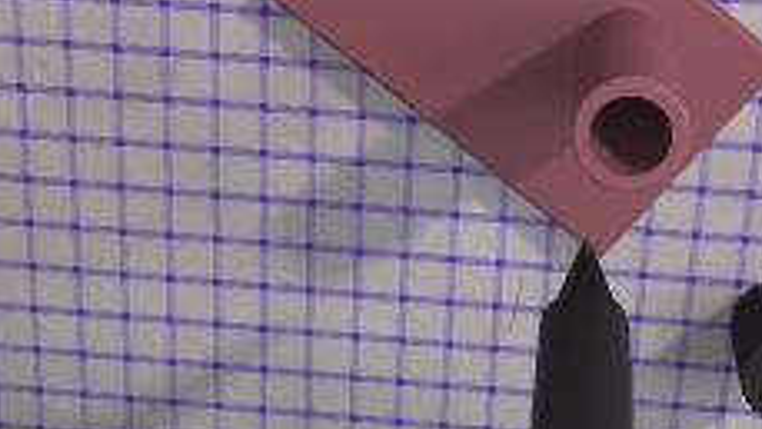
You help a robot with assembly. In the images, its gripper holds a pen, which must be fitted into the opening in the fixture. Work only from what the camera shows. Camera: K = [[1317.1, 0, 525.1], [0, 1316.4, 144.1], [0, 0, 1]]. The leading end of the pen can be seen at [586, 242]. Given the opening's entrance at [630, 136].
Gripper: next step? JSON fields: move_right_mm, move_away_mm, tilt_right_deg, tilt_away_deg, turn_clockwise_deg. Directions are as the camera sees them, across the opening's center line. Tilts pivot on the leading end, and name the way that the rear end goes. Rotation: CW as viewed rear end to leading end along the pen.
{"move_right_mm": 6.1, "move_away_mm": -15.0, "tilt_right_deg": 0, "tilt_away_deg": -1, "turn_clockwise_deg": 0}
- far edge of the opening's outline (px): [630, 176]
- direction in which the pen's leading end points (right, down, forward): [0.05, -0.34, 0.94]
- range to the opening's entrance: 17.3 cm
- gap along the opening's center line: 0.2 mm
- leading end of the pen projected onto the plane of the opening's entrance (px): [586, 242]
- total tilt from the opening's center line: 1.1°
